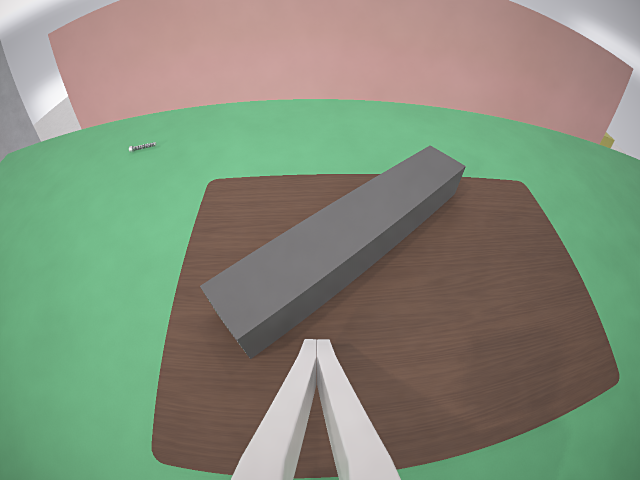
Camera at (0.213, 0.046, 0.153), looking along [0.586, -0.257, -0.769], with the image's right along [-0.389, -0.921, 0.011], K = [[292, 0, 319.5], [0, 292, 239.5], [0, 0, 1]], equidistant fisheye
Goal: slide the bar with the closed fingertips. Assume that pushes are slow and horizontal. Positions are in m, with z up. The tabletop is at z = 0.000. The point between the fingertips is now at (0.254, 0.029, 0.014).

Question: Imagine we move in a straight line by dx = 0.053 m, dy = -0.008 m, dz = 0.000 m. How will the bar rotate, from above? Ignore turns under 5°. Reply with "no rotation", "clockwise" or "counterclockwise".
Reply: clockwise
